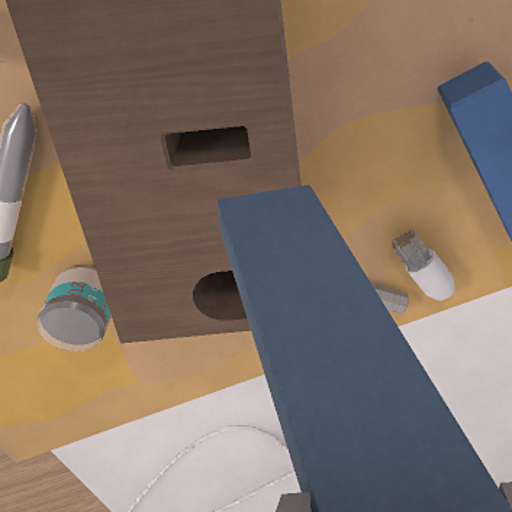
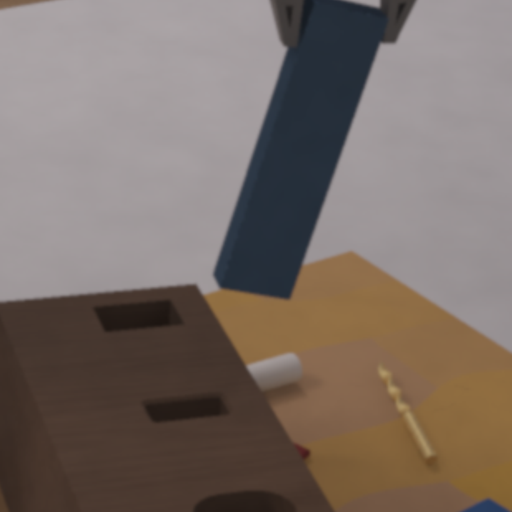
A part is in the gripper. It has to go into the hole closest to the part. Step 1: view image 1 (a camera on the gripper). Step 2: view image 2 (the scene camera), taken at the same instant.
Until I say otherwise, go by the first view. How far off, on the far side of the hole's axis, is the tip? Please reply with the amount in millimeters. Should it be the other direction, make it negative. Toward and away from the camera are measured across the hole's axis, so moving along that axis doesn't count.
-6

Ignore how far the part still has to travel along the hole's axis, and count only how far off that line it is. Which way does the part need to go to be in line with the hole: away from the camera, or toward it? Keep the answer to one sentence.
It needs to go away from the camera.

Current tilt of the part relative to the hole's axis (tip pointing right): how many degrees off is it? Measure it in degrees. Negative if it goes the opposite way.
-13

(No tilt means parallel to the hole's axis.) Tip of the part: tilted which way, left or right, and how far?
13° to the left

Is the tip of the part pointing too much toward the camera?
No

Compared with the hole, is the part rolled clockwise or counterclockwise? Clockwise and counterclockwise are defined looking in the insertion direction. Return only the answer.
clockwise

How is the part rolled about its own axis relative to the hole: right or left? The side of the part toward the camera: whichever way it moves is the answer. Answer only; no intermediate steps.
right

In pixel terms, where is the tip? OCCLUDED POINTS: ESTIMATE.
[265, 208]

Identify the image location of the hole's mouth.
[208, 148]

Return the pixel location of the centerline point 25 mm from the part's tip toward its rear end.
[292, 267]

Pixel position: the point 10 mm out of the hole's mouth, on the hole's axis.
[204, 163]

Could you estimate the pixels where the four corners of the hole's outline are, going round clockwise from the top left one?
[163, 135], [246, 127], [251, 160], [171, 168]

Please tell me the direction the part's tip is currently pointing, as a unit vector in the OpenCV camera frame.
[-0.27, -0.47, 0.84]

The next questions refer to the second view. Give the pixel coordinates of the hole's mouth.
[187, 406]

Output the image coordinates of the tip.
[251, 287]

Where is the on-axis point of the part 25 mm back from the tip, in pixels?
[276, 212]

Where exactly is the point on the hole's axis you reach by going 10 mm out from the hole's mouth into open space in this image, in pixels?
[189, 379]

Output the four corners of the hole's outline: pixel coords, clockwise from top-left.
[144, 401], [220, 393], [231, 412], [153, 420]

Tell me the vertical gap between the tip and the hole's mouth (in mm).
39

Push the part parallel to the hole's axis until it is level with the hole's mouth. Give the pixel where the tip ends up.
[241, 398]

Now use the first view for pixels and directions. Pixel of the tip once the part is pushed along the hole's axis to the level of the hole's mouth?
[267, 138]

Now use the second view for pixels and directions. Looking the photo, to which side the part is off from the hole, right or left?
Right

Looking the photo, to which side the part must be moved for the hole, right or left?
Left
